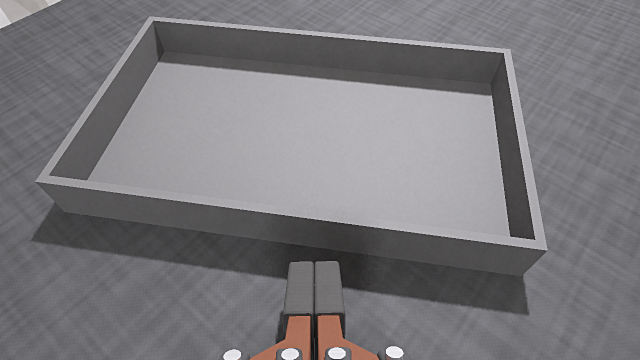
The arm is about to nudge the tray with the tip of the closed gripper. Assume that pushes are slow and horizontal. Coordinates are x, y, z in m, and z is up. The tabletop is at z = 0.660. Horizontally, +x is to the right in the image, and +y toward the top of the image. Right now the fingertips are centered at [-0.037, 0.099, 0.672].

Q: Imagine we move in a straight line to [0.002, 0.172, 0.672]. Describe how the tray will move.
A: It slides, and turns counterclockwise by about 25° (seen from above).

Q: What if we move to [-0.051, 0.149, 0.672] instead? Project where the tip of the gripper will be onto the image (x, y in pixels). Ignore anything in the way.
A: [286, 183]

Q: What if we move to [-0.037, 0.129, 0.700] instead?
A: [314, 181]

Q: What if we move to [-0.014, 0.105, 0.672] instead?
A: [369, 269]

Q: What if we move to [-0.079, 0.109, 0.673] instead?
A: [212, 258]

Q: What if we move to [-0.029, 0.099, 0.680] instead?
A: [335, 275]
